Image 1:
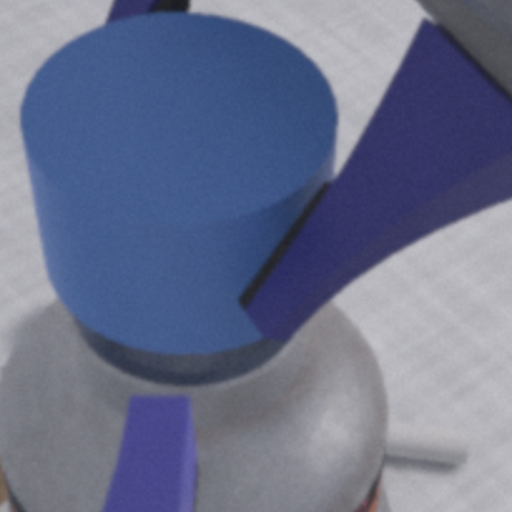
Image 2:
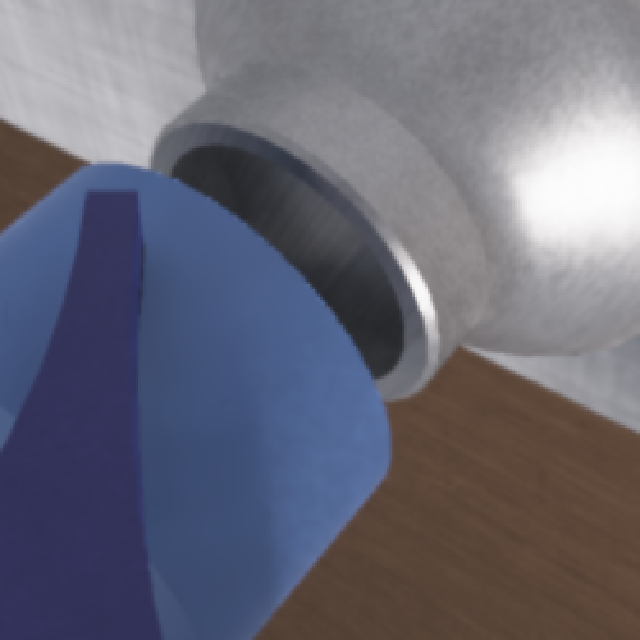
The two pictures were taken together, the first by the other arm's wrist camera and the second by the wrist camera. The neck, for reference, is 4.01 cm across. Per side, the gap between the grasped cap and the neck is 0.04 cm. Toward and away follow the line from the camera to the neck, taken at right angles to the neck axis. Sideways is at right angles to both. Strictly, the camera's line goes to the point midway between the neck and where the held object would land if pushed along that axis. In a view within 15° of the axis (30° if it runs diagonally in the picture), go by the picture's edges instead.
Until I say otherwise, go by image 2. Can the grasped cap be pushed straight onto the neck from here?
Yes. It's lined up and straight, so slide it straight on.
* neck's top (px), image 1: (188, 295)
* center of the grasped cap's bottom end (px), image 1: (187, 246)
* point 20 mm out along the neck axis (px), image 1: (184, 206)
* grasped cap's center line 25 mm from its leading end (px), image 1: (181, 122)
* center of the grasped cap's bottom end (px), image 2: (215, 335)
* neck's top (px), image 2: (280, 268)
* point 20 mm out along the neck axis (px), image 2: (158, 390)
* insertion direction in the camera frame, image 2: [0.63, -0.58, 0.52]
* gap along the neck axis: 11.3 mm
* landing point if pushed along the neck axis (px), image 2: (282, 269)
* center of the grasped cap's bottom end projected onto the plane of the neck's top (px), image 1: (189, 295)
